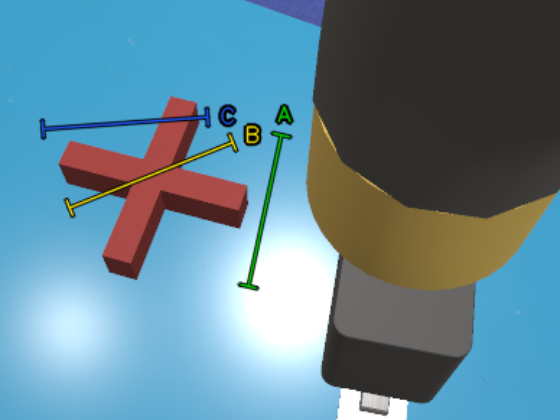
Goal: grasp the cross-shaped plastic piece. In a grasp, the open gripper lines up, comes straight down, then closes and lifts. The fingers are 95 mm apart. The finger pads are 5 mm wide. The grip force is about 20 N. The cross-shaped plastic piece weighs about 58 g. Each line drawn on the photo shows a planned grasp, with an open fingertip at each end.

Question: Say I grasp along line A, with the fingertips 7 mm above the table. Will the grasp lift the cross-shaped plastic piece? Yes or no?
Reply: No
